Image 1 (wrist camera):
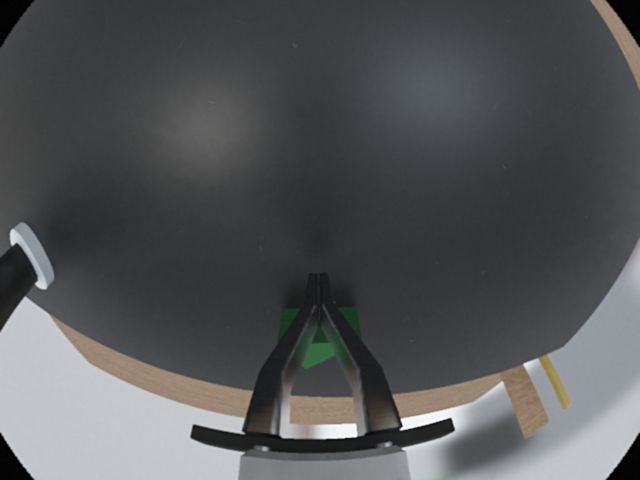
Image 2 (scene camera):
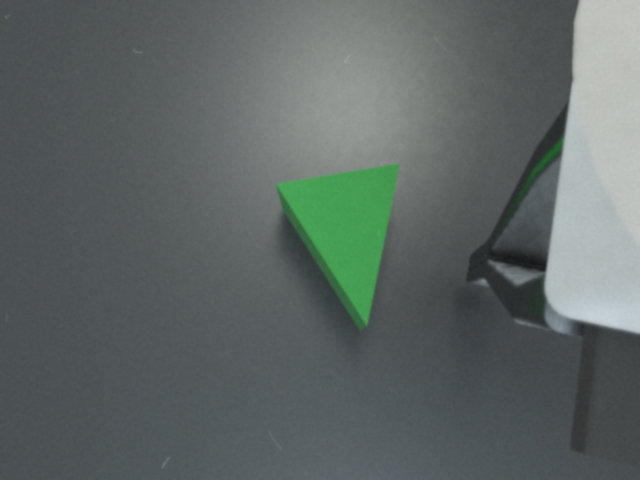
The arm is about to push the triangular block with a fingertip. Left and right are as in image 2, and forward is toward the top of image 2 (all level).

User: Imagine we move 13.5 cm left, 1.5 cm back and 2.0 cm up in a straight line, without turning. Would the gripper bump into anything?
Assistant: Yes
